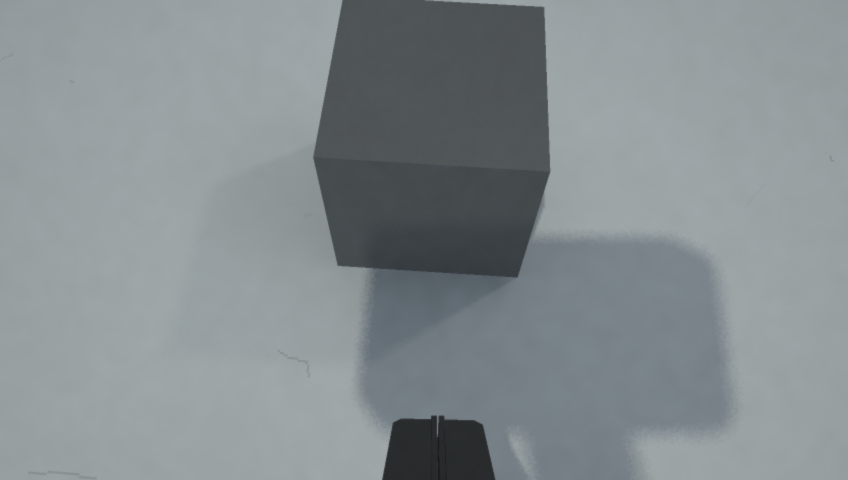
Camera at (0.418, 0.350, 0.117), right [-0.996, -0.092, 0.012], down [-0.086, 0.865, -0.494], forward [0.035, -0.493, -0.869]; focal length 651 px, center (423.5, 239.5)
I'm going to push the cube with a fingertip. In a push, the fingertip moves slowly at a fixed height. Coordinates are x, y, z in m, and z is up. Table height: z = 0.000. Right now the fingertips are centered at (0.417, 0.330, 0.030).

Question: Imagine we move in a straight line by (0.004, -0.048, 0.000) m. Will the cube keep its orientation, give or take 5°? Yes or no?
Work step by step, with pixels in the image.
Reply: The push goes from (436, 436) to (437, 144).
In the image, it goes mostly up.
The center of mass is at (434, 143). Projected to the push's height, it's at (436, 102).
The push's line passes through the center of mass.
Pushing up, through the center of mass, slides it with almost no turn.
Answer: Yes

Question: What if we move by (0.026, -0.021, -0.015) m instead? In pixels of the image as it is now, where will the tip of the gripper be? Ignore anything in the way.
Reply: (289, 319)

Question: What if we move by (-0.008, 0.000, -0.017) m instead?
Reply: (485, 466)
